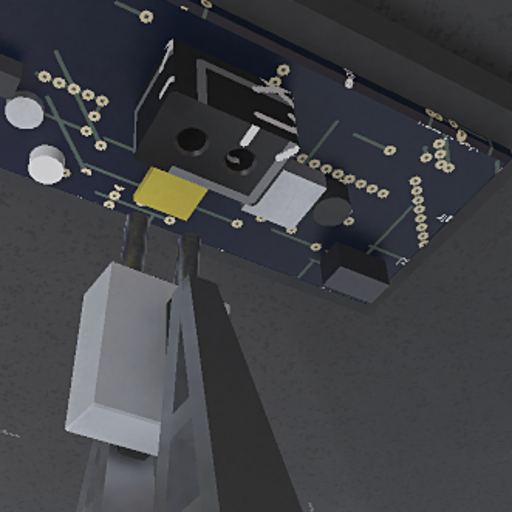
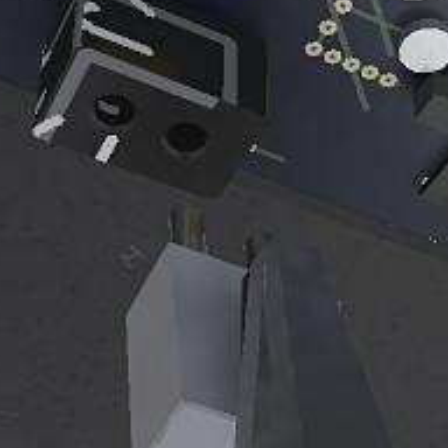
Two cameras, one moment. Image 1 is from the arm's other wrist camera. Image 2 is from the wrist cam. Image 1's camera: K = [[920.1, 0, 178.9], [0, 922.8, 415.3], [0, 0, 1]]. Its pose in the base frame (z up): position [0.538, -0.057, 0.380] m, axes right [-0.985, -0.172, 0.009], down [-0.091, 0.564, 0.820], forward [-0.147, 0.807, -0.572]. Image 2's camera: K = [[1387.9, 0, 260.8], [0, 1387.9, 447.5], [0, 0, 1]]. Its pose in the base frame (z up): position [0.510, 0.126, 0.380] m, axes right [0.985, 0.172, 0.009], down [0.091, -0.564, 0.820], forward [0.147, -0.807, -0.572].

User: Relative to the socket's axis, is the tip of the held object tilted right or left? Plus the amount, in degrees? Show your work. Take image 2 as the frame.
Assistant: Tip at (223, 231)
10 mm back along its center line: (231, 299)
If it were straight, that would be at (222, 311)
The difference has a component of 8.2 px right
At about 10.97 px/mm, that's 8.2 / 10.97 = 0.7 mm
Its back end leans asin(0.7 / 10) = 4° that way, so its tip points left
So: Left, 4°
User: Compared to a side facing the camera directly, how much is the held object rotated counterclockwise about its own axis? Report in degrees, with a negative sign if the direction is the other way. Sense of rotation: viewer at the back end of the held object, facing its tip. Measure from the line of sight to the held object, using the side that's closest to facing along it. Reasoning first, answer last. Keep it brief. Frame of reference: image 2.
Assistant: Across its tip, its midline runs from (171, 212) to (273, 250)
Square to the camera, that would run from (166, 238) to (280, 224)
So it's rolled about 33° clockwise
So: -33
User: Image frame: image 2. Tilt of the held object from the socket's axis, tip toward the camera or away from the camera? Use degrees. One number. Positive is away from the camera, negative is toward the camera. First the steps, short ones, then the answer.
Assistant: If it were straight, the held object would be seen about 46° from end-on
It's seen about 37° from end-on
Its back end leans 46 - 37 = 9° toward the camera, so its tip points away from the camera
So: 9
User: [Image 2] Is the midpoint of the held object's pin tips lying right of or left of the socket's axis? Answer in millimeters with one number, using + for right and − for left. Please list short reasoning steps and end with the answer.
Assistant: Tip at (223, 231), socket at (150, 127)
Gap along the axis ≈ 15.2 mm
Pushed straight in, it lands at (224, 122)
Its miss has a component of 73.8 px right
Scale that way ≈ 9.81 px/mm
Offset = 73.8 / 9.81 = 7.5 mm
So: 7.5
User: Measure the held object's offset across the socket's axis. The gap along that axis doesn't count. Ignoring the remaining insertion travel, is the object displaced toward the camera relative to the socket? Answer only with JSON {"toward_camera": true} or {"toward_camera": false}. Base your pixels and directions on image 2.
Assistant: {"toward_camera": true}
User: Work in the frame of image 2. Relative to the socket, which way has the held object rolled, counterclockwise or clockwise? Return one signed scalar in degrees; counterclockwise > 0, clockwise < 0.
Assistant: -1
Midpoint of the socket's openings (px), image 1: (216, 152)
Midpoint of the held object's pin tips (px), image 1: (164, 229)
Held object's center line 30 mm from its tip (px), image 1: (143, 428)
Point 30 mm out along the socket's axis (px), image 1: (223, 307)
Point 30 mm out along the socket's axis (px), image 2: (138, 357)
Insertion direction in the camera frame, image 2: [-0.01, -0.82, 0.57]
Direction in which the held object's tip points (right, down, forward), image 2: [-0.09, -0.72, 0.69]
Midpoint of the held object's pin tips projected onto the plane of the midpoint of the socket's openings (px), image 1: (164, 155)
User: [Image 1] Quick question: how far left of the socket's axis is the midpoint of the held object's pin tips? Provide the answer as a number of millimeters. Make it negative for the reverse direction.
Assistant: 7.6
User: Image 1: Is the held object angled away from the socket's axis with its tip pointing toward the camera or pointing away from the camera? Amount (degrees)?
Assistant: Toward, 9°
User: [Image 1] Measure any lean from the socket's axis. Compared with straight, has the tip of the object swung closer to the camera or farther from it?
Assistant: closer
